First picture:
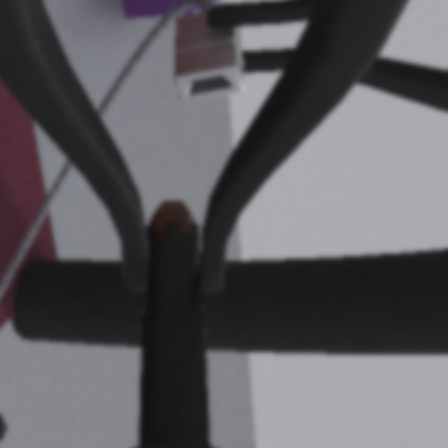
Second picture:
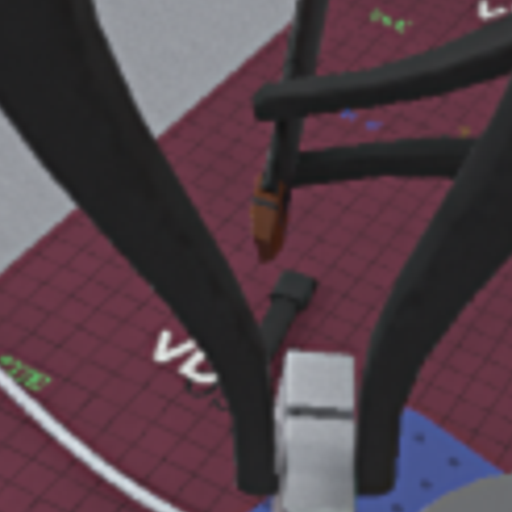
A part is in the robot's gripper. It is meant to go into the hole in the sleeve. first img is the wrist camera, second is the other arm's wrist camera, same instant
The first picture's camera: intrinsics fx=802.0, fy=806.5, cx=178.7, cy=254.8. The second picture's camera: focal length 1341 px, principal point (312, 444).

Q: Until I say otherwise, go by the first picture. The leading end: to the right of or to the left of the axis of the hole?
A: left
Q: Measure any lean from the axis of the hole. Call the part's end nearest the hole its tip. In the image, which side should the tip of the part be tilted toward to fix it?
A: Right
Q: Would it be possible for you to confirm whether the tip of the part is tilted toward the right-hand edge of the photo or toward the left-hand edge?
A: It is tilted toward the left-hand edge.
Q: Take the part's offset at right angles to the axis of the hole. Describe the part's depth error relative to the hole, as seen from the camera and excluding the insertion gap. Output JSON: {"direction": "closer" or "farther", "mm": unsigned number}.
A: {"direction": "farther", "mm": 8.5}
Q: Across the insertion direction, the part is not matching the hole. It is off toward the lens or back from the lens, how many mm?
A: Back from the lens, 8.5 mm.
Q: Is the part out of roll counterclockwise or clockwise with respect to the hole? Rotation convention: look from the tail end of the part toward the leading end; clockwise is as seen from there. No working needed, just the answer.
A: clockwise
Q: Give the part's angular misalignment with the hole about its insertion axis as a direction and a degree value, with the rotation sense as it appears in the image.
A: clockwise 16.2 deg
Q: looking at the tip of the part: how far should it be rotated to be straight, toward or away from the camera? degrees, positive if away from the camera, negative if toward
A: -8.0°
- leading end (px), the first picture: (172, 204)
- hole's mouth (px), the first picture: (208, 85)
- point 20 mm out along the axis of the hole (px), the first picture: (209, 146)
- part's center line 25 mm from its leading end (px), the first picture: (173, 287)
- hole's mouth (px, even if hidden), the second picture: (313, 384)
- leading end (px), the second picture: (264, 250)
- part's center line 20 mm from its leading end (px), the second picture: (284, 146)
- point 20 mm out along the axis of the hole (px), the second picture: (314, 263)
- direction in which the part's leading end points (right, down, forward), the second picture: [-0.14, 0.87, -0.47]
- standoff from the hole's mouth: 29.6 mm
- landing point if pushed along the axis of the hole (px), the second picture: (259, 421)
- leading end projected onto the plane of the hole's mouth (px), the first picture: (175, 111)
